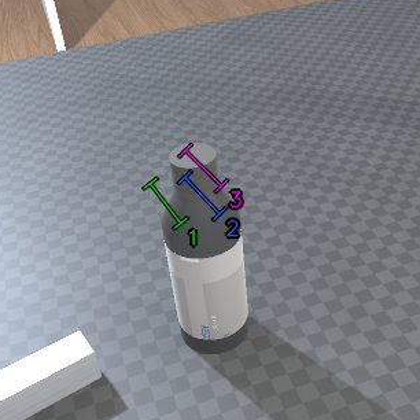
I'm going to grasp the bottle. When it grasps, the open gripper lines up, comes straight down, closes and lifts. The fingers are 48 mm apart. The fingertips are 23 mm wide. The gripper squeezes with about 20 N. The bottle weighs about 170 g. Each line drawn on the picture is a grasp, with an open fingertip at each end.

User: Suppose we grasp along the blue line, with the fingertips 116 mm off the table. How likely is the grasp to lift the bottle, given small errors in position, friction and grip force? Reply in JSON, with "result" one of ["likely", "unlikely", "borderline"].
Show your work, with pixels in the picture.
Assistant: Open fingertips: (184, 177) and (219, 213)
Way in: clear.
The fingers overlap it by 31 mm from their tips.
Width at the pads: 34 mm
Once gripped, the pads press on it about 30° from head-on.
Weight: about 170 g
Center of mass: (206, 263), 3 mm horizontally from the middle of where it's gripped
The pads can hold that.
Answer: {"result": "likely"}
